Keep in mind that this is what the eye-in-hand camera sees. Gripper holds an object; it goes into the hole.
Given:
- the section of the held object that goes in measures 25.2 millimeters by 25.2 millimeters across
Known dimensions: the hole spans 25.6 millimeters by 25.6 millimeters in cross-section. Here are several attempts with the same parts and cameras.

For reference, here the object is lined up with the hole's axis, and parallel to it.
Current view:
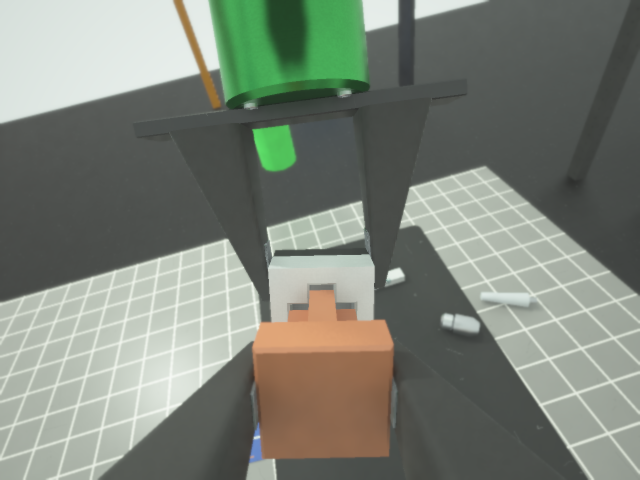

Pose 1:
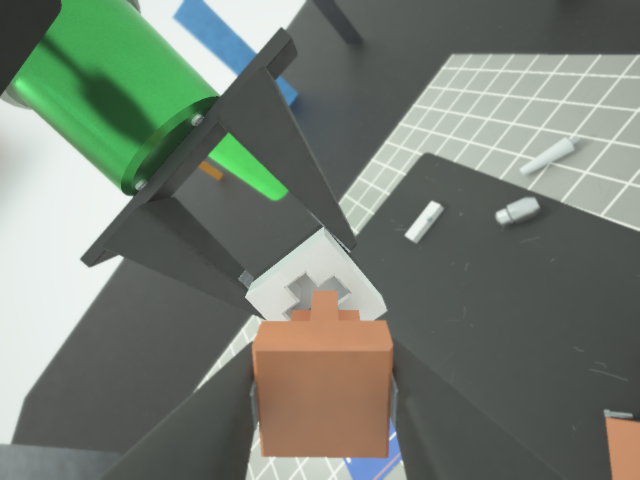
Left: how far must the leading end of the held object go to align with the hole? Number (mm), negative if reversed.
3
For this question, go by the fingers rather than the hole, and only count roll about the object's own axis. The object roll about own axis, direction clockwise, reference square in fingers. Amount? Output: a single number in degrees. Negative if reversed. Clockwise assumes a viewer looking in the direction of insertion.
0
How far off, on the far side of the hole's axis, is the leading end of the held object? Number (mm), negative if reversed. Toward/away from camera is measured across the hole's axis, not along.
4

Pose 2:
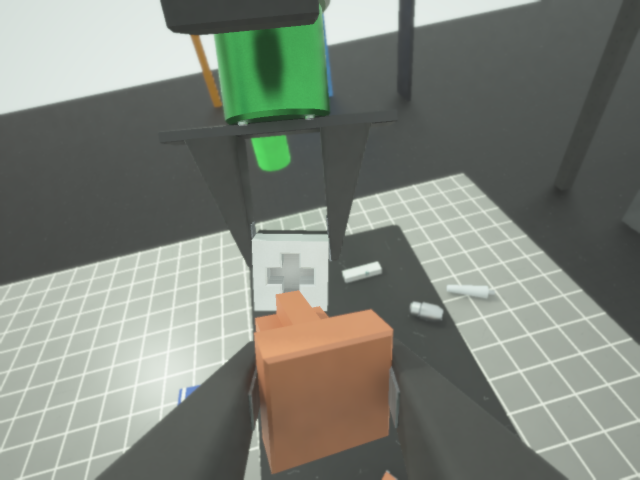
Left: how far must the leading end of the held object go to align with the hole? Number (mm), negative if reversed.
3
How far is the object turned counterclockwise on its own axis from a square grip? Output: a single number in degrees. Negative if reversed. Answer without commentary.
0
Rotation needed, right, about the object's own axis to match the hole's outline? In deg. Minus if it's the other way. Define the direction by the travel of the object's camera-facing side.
2
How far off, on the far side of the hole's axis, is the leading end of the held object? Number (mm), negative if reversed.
-5
